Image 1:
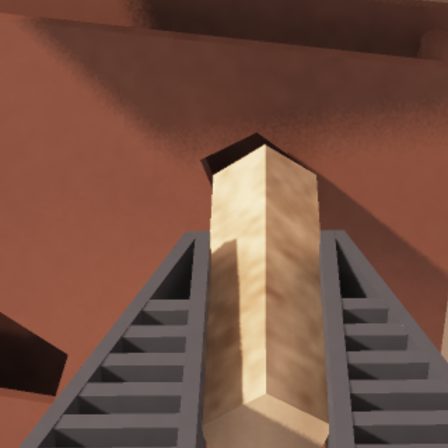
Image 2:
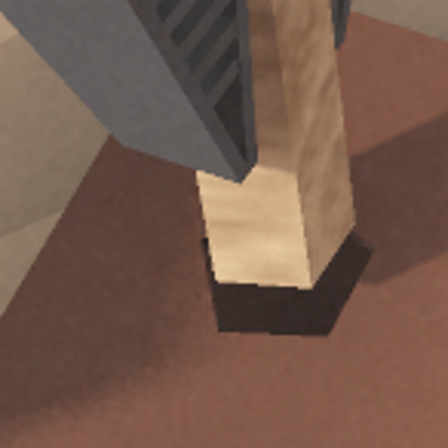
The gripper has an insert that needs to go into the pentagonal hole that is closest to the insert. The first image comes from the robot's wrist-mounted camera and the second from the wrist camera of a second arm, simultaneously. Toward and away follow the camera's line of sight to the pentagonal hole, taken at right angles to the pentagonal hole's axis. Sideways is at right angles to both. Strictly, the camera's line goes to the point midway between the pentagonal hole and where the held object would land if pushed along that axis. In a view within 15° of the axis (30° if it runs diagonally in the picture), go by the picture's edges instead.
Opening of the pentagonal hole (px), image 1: [257, 182]
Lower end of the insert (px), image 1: [265, 188]
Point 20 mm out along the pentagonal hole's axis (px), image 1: [222, 281]
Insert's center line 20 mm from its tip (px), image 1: [265, 291]
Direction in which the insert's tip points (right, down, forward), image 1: [-0.03, -0.58, 0.81]
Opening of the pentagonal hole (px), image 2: [284, 268]
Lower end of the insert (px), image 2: [275, 235]
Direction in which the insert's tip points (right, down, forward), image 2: [-0.06, 0.61, 0.79]
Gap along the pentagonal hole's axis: 2.5 mm
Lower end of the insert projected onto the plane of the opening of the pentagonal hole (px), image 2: [280, 249]
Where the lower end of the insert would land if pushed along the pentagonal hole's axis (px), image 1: [269, 176]
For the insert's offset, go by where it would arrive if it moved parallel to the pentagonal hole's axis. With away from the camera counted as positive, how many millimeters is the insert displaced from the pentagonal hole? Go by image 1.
-1.5 mm
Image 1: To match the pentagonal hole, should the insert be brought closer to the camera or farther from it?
Farther
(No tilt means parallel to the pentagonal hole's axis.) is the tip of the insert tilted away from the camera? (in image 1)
yes
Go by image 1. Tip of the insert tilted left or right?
Left
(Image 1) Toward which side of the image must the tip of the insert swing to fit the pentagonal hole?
Right
